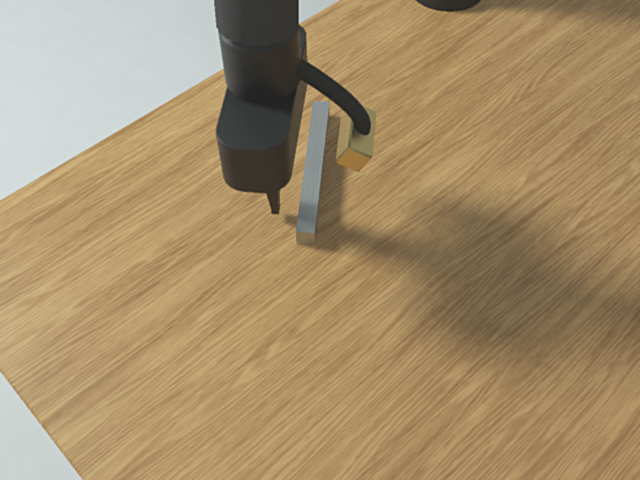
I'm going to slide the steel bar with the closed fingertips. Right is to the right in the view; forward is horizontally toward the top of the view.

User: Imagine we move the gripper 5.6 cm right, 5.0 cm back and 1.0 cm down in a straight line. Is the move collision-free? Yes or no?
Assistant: No
